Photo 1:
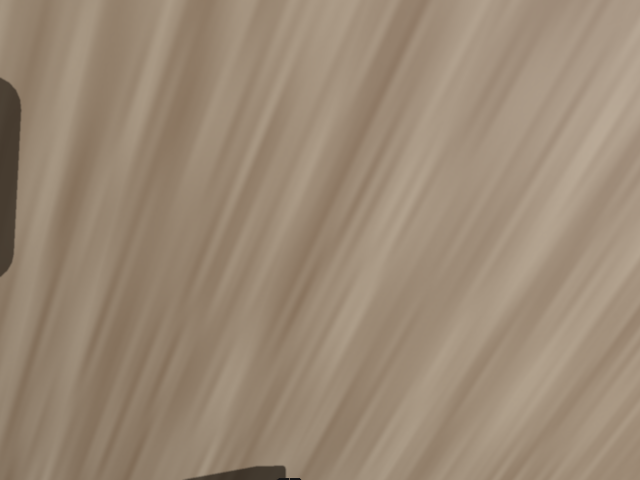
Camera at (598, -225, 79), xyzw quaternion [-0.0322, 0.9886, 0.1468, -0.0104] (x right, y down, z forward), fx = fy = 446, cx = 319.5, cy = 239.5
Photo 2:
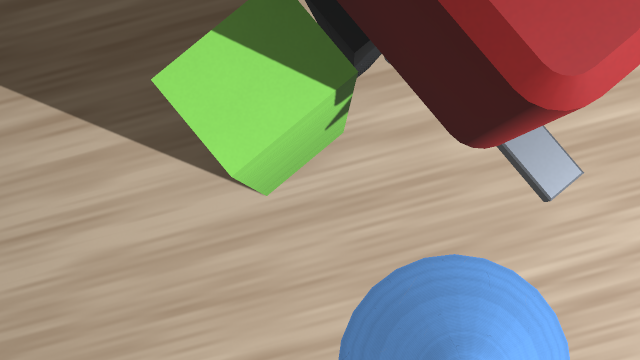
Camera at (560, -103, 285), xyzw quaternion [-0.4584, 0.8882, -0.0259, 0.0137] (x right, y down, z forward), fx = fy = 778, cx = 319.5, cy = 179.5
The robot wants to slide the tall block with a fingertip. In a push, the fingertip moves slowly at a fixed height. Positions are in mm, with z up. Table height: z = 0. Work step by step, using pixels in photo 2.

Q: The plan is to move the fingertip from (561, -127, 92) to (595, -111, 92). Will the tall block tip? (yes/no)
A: Center of mass: (270, 112)
Path: (396, 166) to (262, 92)
The push is 92 mm up, and the edge of the base is 16 mm past the center of mass.
Tipping takes table friction over about 0.2, and most tables have more.
Answer: yes
